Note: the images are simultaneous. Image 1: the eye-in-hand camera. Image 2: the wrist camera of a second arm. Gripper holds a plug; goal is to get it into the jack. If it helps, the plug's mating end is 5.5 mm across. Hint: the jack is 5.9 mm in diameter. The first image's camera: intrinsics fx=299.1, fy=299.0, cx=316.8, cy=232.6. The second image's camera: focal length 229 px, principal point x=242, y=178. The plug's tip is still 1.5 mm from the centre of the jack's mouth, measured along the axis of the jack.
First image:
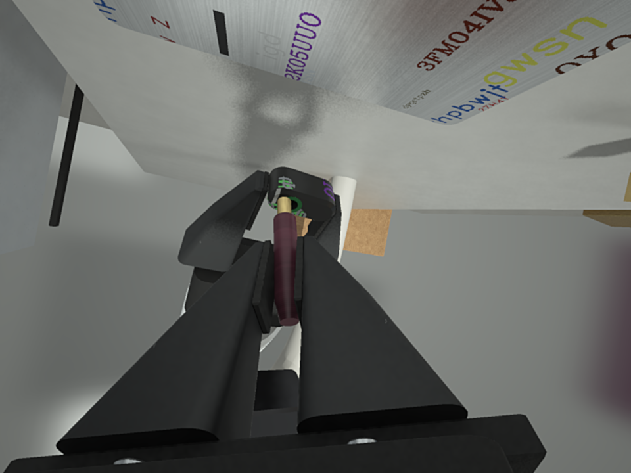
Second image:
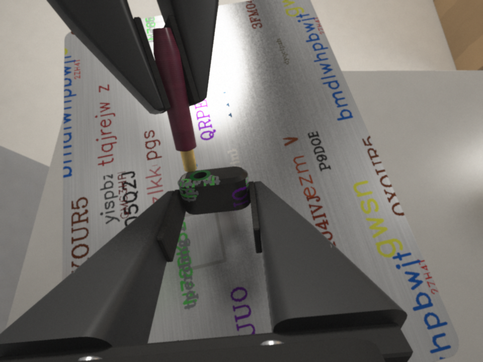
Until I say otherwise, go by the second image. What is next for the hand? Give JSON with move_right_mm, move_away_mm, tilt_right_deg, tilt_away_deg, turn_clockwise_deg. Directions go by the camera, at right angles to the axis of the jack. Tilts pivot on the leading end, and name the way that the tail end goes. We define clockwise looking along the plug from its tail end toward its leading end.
{"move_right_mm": 3.3, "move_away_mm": -3.5, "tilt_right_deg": -2, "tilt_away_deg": -1, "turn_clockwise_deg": 0}

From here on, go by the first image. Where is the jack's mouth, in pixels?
x=291, y=204

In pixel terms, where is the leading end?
x=283, y=200

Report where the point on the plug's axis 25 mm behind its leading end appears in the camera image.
x=286, y=248

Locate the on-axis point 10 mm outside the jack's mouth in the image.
x=291, y=222

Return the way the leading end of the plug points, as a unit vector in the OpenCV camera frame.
[-0.10, -0.75, 0.65]

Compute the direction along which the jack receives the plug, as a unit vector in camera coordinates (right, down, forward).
[-0.06, -0.76, 0.65]

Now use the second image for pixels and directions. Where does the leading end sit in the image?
x=190, y=170

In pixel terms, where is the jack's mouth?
x=200, y=175

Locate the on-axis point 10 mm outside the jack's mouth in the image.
x=195, y=154

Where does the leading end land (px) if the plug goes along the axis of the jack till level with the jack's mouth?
x=191, y=173

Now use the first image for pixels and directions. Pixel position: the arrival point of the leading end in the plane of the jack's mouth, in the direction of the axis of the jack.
x=284, y=198

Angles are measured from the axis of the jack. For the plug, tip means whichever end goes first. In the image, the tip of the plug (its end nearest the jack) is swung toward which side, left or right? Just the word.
left

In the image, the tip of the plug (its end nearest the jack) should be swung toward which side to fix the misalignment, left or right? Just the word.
right
